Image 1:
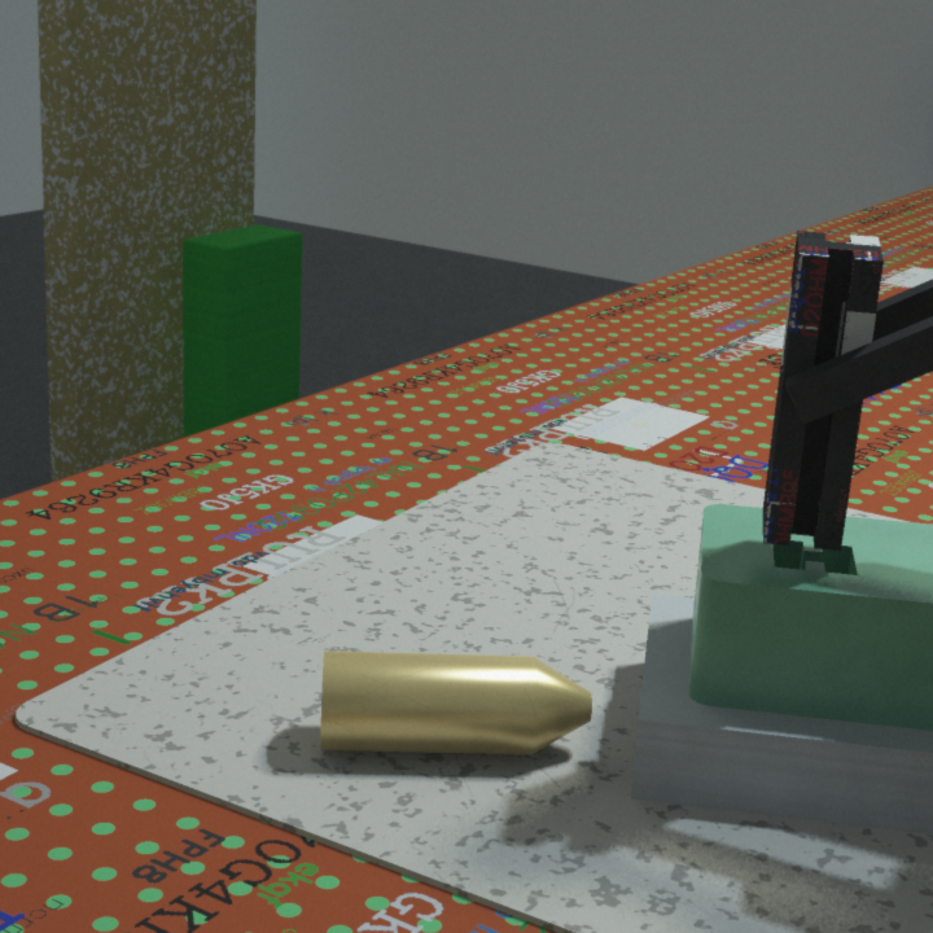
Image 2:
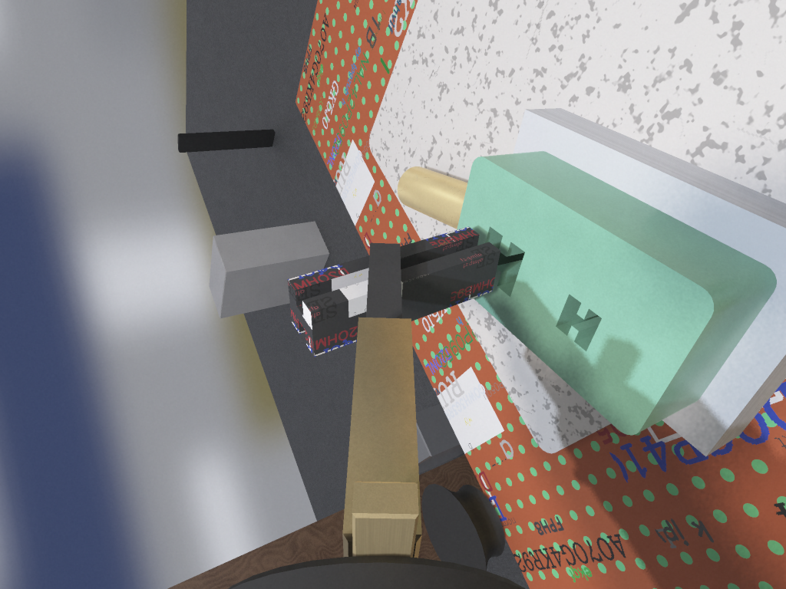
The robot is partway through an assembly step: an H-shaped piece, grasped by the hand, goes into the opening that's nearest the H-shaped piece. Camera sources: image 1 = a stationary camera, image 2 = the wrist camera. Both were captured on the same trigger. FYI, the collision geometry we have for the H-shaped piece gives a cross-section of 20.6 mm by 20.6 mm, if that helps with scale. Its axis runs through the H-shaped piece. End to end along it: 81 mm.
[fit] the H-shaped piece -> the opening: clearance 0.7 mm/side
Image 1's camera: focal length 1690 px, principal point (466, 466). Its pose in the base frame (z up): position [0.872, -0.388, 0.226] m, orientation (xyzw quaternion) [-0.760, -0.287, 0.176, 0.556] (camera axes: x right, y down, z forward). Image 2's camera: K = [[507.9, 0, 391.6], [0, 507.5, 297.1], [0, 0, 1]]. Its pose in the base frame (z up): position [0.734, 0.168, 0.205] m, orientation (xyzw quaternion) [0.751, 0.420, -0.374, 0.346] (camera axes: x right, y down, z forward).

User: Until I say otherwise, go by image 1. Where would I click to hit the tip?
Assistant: (800, 530)

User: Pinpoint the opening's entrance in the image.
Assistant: (813, 556)

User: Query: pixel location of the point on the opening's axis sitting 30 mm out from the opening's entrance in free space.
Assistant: (827, 452)

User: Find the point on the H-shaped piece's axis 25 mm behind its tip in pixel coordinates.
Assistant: (812, 446)

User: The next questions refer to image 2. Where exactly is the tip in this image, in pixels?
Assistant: (480, 259)

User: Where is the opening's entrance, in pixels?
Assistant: (499, 261)

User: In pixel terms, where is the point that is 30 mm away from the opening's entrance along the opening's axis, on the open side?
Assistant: (442, 274)

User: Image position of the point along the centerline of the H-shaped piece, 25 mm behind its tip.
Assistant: (431, 275)

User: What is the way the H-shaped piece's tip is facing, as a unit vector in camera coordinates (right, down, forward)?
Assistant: [0.86, -0.29, 0.42]

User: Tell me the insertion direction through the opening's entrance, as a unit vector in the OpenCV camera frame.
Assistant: [0.85, -0.20, 0.48]

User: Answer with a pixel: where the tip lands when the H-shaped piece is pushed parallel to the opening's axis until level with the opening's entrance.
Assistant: (493, 256)

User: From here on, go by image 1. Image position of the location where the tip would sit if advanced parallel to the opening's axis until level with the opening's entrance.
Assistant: (797, 554)

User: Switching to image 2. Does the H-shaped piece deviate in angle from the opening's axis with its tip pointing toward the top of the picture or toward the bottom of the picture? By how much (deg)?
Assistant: Up, 5°

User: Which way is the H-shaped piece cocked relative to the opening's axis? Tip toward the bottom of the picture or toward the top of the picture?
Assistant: Up

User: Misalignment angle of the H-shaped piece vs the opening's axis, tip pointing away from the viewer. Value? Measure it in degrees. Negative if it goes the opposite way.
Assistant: -4

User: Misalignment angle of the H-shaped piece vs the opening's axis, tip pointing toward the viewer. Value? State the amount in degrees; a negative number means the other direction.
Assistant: +4

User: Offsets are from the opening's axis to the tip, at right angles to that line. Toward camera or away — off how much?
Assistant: 3.3 mm away from the camera.

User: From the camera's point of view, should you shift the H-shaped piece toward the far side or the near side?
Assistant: The near side
